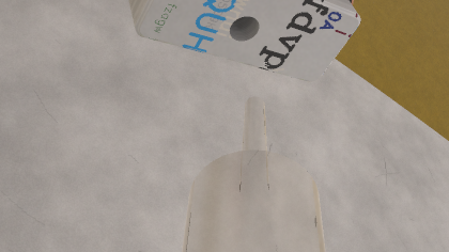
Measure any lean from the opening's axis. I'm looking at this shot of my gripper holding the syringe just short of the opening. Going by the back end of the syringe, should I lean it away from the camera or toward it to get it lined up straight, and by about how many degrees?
Away from the camera, 17°

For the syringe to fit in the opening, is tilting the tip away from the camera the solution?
No

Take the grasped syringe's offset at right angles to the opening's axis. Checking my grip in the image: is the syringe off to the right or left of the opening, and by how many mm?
Left, 3 mm

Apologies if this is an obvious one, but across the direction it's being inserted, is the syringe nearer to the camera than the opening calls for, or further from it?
further

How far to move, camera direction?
7 mm toward the camera.

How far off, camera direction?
7 mm too far from the camera.

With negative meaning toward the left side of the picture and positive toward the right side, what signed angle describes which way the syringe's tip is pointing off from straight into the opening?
+11°

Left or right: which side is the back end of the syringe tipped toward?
Left
